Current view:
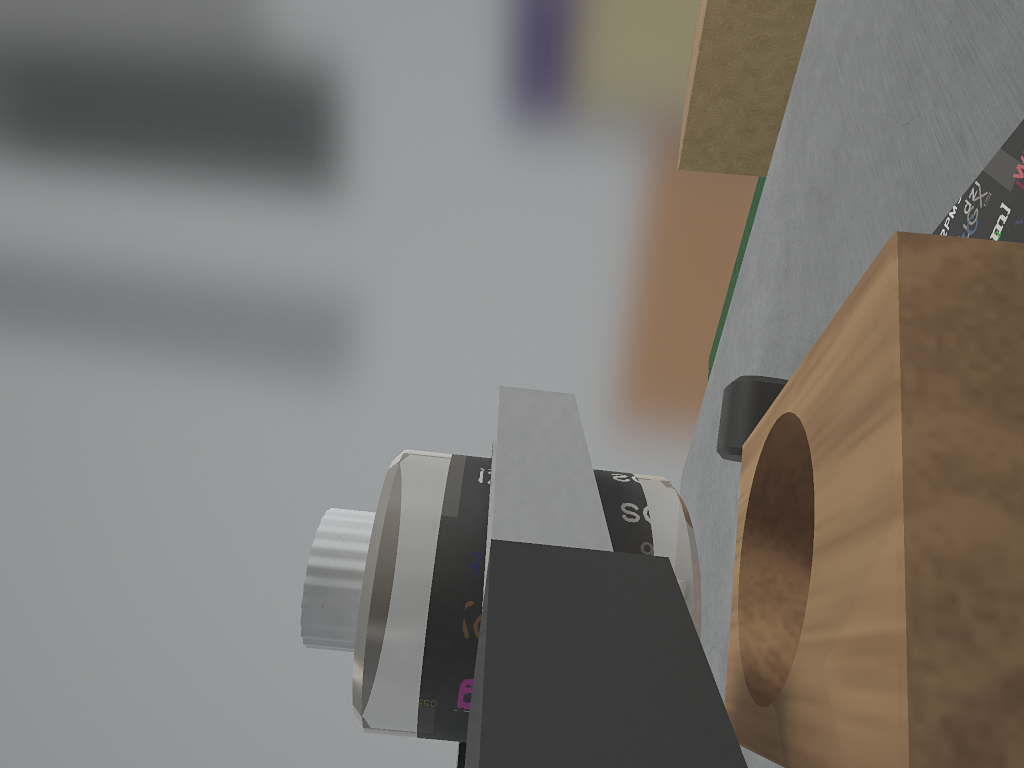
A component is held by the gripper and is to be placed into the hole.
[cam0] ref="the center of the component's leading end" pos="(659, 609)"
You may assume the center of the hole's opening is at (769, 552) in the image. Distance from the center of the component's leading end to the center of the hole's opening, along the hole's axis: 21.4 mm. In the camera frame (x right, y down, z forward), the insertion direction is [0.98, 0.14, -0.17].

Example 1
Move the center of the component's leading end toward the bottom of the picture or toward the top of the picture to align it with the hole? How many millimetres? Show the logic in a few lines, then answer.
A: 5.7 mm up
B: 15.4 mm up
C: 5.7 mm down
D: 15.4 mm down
Leading end at (659, 609), hole at (769, 552)
Gap along the axis ≈ 21.4 mm
Pushed straight in, it lands at (769, 630)
Its miss has a component of 77.3 px toward the bottom of the picture
Scale that way ≈ 5.03 px/mm
Offset = 77.3 / 5.03 = 15.4 mm
Answer: B
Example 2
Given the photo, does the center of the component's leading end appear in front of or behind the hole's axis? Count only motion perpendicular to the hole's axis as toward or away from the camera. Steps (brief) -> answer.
Leading end at (659, 609), hole at (769, 552)
Gap along the axis ≈ 21.4 mm
Pushed straight in, it lands at (769, 630)
Its miss has a component of 6.2 px toward the viewer
Scale that way ≈ 1.21 px/mm
Offset = 6.2 / 1.21 = 5.1 mm
Answer: in front
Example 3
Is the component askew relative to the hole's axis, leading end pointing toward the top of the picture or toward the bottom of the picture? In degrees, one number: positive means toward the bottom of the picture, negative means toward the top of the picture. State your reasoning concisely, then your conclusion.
Leading end at (659, 609)
50 mm back along its center line: (415, 585)
If it were straight, that would be at (426, 564)
The difference has a component of 19.5 px toward the bottom of the picture
At about 4.99 px/mm, that's 19.5 / 4.99 = 3.9 mm
Its tail end leans asin(3.9 / 50) = 4° that way, so its leading end points toward the top of the picture
Answer: -4
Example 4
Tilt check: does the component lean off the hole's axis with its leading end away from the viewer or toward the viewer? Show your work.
If it were straight, the component would be seen about 85° from end-on
It's seen about 74° from end-on
Its tail end leans 85 - 74 = 11° toward the viewer, so its leading end points away from the viewer
Answer: away
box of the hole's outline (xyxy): [738, 412, 814, 706]
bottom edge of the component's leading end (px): (653, 741)
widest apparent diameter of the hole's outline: 295 px
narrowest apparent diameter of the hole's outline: 71 px
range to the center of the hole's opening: 15.4 cm
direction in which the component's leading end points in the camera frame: [0.99, 0.11, 0.04]
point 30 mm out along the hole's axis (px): (627, 527)
